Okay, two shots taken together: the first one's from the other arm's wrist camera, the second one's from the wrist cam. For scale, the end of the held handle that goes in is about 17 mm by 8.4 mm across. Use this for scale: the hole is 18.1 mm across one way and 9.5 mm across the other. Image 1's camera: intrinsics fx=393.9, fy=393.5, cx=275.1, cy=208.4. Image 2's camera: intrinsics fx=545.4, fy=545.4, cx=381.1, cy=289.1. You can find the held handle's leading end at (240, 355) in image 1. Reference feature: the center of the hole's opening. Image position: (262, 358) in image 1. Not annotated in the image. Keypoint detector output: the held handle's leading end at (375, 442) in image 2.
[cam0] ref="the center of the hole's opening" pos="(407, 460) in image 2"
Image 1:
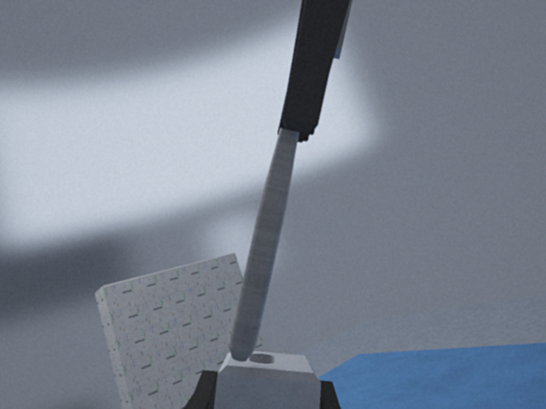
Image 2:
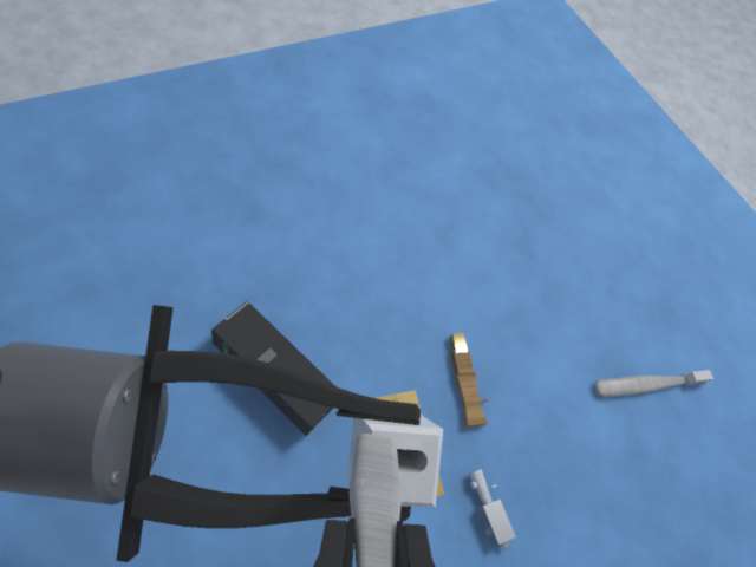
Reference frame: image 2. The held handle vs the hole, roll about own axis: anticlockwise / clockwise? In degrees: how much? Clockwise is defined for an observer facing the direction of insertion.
Clockwise, 4 deg
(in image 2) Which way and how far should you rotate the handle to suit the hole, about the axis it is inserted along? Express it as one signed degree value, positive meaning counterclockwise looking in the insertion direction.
+4°
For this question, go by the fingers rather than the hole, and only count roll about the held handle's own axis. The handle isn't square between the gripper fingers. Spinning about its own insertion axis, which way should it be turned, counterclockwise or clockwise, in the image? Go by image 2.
counterclockwise
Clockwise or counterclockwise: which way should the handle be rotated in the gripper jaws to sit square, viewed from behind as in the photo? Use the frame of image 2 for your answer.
Counterclockwise
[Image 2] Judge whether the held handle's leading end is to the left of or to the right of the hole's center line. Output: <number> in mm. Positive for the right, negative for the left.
-14.0
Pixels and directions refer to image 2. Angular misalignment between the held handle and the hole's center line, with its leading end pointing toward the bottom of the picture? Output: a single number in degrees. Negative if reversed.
-6
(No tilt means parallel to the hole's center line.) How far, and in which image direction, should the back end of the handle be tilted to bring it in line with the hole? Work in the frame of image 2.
11° to the right
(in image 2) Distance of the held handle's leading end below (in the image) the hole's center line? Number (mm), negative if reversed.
-9.0
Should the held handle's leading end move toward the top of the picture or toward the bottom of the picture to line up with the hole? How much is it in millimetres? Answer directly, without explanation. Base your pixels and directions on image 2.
Down, 9.0 mm
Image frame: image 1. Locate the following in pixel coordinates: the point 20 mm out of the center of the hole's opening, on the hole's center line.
(267, 302)
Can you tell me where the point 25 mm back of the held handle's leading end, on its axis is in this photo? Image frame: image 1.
(256, 282)
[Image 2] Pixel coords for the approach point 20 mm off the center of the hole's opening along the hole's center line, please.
(419, 474)
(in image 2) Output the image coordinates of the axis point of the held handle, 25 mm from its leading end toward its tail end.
(375, 464)
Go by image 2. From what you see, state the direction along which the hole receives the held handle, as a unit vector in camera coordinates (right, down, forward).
[-0.20, 0.05, 0.98]
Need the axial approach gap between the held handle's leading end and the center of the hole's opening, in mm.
3.1 mm
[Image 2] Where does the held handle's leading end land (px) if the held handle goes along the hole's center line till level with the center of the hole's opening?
(374, 440)
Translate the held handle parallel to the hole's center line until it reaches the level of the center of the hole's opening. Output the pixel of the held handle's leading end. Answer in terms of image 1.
(239, 365)
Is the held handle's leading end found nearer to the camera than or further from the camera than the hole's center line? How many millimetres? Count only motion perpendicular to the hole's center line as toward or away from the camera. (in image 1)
Nearer, 14.8 mm
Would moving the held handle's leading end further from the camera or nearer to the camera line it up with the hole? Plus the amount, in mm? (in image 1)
Further, 14.8 mm
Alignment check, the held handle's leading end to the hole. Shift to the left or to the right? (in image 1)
Right
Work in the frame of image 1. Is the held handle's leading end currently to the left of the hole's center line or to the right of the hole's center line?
Left
